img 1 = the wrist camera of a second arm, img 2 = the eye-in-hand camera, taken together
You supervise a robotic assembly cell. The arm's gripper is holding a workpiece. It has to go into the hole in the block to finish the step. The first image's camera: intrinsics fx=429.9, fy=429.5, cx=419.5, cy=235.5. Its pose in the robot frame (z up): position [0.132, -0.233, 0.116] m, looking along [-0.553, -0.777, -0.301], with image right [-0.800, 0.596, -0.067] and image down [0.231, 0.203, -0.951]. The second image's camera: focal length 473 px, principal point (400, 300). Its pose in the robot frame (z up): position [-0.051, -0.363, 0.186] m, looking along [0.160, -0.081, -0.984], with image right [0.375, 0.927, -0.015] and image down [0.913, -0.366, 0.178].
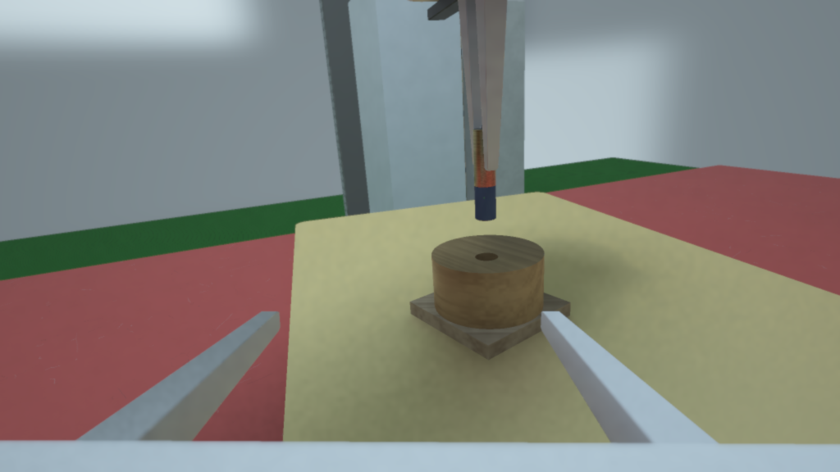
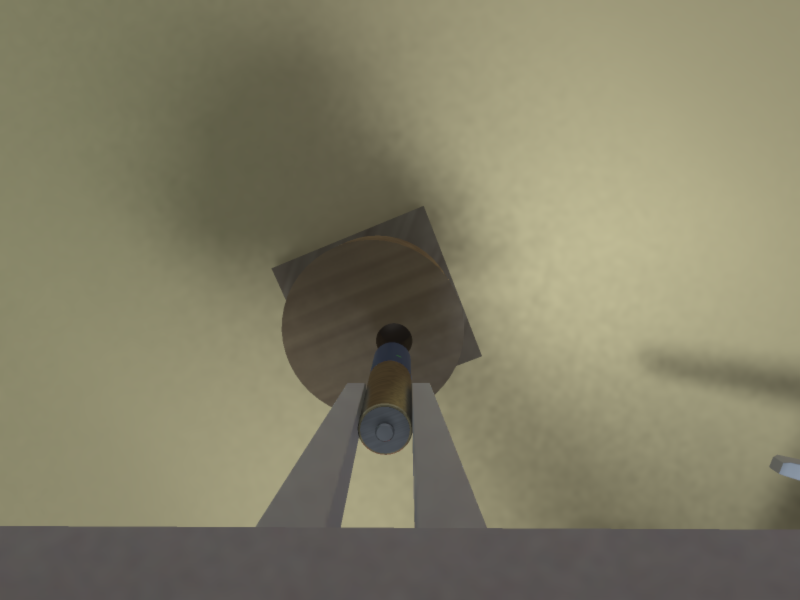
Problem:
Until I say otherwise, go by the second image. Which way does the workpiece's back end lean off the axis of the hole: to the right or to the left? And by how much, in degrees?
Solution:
0.0°
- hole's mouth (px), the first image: (486, 256)
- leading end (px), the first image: (485, 218)
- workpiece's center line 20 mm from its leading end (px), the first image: (484, 179)
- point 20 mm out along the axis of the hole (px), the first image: (485, 219)
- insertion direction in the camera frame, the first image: [0.07, 0.95, 0.30]
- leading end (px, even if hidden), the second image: (392, 360)
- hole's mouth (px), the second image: (394, 340)
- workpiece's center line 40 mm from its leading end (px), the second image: (385, 421)
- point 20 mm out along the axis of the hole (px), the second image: (392, 359)
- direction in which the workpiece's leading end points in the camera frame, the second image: [0.02, -0.18, 0.98]
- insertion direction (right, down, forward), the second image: [0.02, -0.18, 0.98]
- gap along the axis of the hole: 2.04 cm
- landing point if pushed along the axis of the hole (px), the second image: (394, 340)
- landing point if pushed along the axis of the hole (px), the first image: (486, 256)
